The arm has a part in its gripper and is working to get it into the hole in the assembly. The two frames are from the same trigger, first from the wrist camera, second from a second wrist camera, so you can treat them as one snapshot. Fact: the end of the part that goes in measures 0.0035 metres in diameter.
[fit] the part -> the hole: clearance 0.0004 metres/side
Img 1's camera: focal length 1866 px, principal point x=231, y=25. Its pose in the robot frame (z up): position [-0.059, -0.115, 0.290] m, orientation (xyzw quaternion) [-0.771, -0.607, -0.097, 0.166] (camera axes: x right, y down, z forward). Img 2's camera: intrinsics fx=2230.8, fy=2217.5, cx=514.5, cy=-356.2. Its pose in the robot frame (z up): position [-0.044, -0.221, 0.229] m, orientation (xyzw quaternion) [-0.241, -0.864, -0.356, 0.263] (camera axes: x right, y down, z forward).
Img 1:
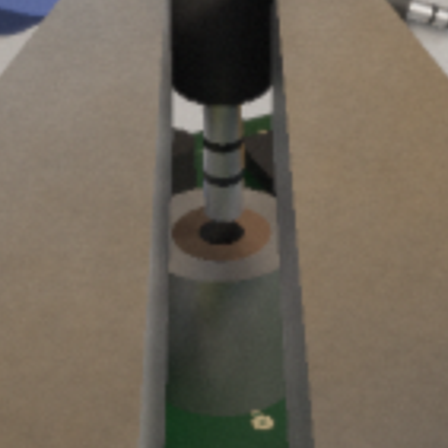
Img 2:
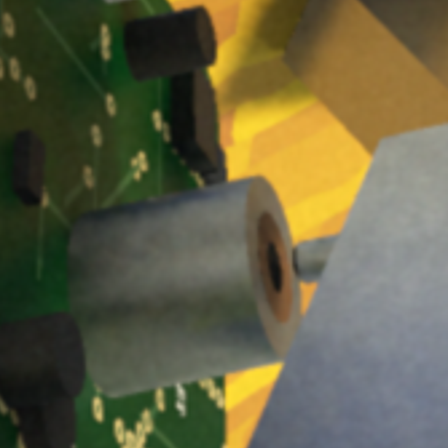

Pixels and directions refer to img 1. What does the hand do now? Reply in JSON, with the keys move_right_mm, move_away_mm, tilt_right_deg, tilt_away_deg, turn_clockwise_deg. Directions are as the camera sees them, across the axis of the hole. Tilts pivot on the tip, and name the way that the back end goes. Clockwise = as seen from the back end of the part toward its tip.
{"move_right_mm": -0.2, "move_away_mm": -0.1, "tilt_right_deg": 0, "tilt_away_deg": 0, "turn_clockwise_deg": 0}
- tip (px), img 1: x=223, y=215
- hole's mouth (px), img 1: x=221, y=232
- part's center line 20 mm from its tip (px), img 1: x=221, y=20
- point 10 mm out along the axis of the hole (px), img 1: x=220, y=138
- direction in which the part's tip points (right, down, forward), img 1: [0.01, 0.88, 0.47]
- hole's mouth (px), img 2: x=274, y=267
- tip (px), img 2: x=296, y=264
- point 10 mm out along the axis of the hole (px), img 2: x=391, y=242
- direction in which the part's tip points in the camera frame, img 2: [-0.97, 0.23, 0.10]
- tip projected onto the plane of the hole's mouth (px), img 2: x=275, y=268
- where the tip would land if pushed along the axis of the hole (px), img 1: x=223, y=231
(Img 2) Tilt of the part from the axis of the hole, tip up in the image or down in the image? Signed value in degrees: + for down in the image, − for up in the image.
0
